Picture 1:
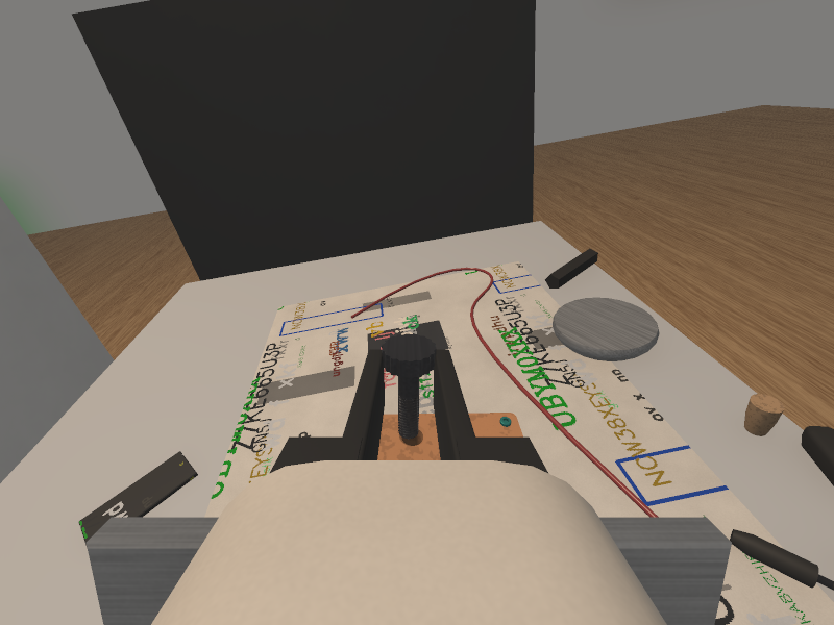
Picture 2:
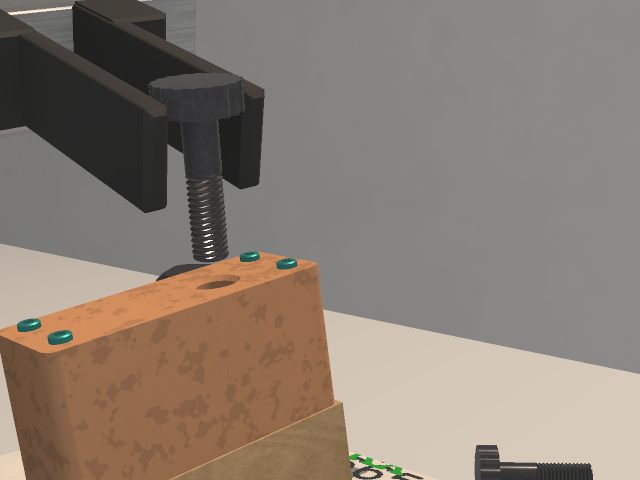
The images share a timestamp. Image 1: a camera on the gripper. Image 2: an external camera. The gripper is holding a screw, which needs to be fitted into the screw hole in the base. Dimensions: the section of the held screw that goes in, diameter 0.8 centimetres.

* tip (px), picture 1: (408, 432)
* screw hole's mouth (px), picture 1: (412, 434)
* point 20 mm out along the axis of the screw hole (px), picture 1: (412, 398)
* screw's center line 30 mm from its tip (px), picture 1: (408, 366)
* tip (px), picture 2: (210, 256)
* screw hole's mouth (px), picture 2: (214, 281)
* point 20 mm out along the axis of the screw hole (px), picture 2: (201, 190)
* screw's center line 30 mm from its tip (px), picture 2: (199, 120)
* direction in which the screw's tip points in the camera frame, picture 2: [0.04, 0.95, 0.32]
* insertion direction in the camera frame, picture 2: [0.12, 0.97, 0.23]
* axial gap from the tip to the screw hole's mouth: 0.0049 m
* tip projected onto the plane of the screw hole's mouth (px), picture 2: (214, 278)
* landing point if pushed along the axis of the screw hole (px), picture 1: (408, 440)
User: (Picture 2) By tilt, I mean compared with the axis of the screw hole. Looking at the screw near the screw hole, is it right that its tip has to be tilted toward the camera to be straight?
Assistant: Yes
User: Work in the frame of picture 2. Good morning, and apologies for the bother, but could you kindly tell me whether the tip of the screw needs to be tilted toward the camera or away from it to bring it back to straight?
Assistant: Toward
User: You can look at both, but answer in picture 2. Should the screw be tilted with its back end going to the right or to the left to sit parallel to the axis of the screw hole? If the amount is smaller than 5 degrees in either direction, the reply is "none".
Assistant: none
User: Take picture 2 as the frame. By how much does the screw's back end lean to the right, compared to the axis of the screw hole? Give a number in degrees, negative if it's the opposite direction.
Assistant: +3
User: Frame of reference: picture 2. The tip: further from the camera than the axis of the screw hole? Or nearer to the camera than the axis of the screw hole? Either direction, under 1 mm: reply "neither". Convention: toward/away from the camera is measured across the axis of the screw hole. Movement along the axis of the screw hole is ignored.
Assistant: further
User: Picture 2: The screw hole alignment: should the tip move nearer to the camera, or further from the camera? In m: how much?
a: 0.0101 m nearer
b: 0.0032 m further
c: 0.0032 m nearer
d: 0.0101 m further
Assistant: c
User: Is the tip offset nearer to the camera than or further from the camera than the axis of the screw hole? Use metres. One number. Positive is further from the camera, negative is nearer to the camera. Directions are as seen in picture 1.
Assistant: -0.0028
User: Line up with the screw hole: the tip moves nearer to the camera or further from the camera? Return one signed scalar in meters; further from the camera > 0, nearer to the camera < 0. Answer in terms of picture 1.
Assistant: +0.0028
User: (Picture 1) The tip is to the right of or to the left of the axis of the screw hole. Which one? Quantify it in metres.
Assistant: left, 0.0016 m
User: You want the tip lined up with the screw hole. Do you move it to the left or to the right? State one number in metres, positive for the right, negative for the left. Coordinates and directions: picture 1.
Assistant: +0.0016
